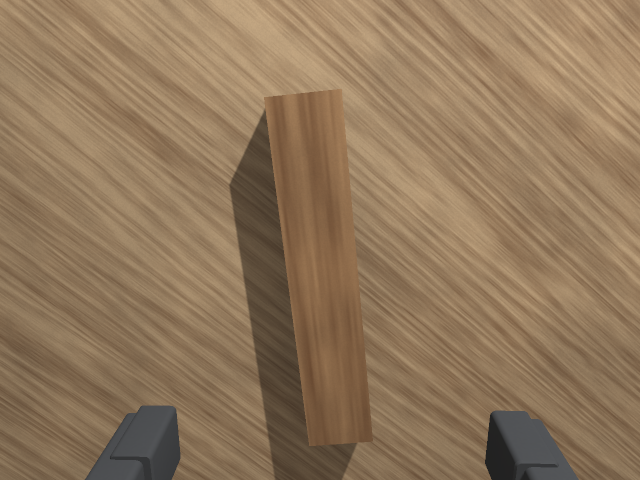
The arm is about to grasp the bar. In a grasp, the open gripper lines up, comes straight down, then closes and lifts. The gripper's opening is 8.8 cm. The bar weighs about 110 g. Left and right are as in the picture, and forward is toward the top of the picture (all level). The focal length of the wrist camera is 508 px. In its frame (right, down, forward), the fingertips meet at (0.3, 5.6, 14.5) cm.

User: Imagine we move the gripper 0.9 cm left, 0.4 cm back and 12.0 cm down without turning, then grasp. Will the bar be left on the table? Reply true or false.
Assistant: true

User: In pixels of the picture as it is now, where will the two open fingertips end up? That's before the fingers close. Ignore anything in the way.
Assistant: (229, 290) and (400, 291)

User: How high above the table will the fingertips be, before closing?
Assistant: 2.9 cm
